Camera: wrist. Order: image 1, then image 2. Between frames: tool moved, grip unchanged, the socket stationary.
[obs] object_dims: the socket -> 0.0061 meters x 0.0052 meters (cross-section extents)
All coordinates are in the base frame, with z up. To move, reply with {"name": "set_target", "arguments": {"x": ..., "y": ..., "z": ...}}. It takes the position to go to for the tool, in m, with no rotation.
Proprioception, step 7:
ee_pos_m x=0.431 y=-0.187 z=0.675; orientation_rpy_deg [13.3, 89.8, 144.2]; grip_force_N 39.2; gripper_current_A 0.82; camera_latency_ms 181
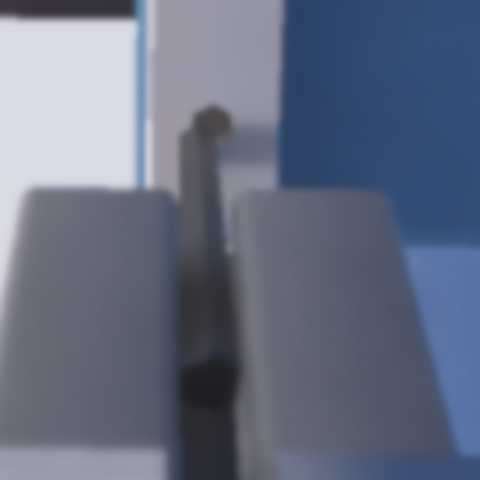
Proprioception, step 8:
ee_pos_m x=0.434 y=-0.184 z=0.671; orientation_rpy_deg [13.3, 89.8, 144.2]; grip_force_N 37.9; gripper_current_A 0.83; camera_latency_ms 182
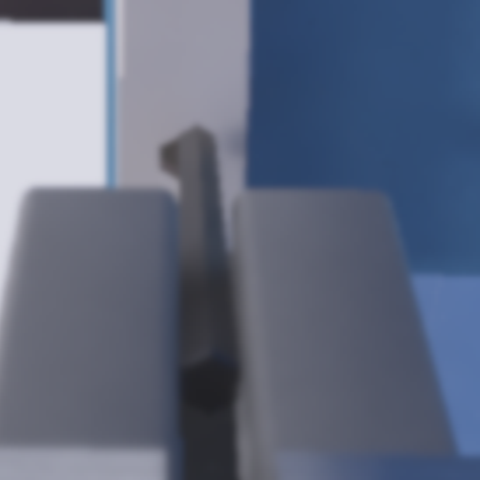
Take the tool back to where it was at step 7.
{"name": "set_target", "arguments": {"x": 0.431, "y": -0.187, "z": 0.675}}
